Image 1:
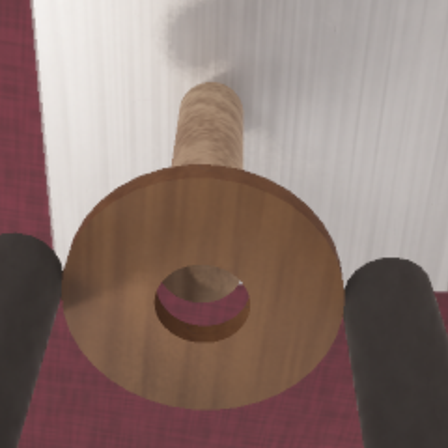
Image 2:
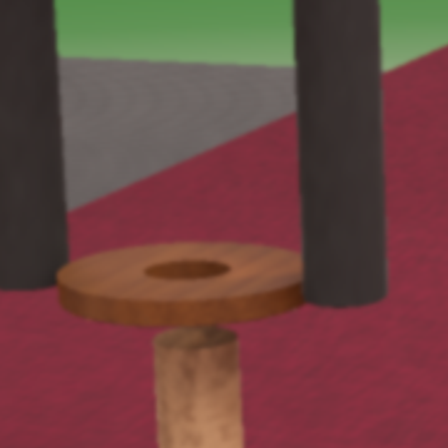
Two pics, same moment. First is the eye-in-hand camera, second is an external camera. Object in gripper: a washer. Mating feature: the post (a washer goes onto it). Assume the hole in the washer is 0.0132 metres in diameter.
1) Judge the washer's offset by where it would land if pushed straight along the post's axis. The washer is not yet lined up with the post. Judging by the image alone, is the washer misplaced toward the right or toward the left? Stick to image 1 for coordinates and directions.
Toward the right

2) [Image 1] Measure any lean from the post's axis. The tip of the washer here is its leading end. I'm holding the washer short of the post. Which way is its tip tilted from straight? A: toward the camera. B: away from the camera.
A

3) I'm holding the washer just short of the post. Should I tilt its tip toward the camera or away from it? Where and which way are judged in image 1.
Away from the camera.
